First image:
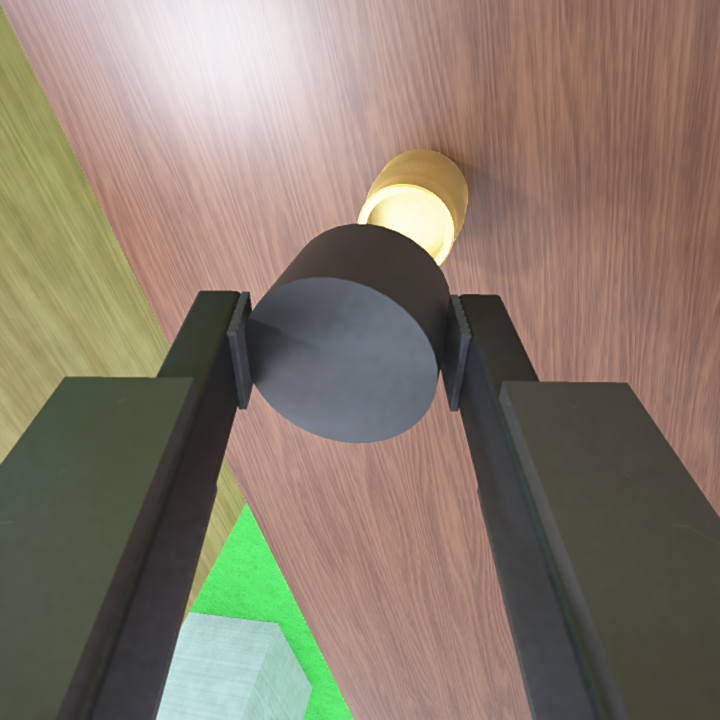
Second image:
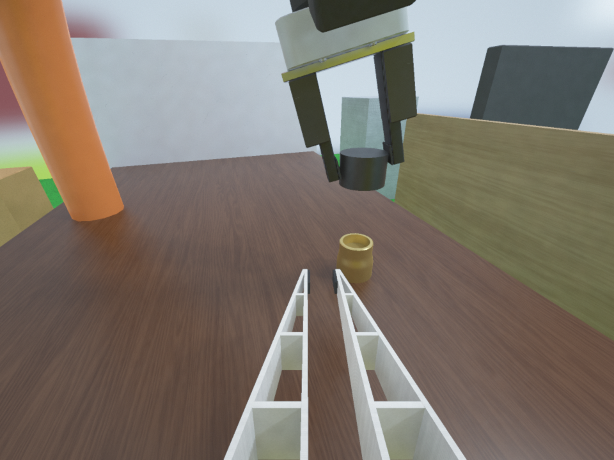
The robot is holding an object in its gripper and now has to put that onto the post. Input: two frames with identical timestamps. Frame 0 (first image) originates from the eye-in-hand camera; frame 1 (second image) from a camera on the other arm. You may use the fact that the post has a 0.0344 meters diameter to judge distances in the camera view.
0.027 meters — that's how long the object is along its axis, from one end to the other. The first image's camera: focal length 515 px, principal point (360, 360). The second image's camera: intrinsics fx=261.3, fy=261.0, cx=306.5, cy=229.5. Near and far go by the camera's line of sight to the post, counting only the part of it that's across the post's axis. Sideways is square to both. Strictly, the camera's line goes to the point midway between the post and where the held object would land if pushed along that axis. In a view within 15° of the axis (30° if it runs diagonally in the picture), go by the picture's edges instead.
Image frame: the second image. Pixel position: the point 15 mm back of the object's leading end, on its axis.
(362, 166)
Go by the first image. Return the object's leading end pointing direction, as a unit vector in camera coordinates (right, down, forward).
[0.24, -0.56, 0.79]
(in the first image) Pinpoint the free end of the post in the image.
(404, 234)
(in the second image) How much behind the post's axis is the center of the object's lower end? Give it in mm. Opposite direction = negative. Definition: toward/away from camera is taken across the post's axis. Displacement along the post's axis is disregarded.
-7.8
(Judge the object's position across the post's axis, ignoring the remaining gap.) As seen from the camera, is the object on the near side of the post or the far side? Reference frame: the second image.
near
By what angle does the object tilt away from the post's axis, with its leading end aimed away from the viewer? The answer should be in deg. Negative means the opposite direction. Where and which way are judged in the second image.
0
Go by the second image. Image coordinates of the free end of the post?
(356, 241)
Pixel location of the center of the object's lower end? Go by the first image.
(367, 303)
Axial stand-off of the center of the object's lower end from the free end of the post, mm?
64.2 mm
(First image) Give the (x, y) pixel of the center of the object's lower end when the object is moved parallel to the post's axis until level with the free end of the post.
(410, 213)
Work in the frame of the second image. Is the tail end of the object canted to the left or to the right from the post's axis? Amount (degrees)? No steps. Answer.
0 deg
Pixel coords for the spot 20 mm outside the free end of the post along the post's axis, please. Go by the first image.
(393, 257)
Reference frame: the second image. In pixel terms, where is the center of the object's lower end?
(361, 183)
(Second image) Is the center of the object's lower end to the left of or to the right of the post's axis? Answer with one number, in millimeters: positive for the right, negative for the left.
0.4
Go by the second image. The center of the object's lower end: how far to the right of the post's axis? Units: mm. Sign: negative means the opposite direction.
0.4
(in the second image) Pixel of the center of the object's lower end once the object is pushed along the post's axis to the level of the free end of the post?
(356, 245)
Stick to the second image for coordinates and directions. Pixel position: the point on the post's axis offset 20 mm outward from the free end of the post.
(357, 223)
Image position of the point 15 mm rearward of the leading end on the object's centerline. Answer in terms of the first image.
(352, 336)
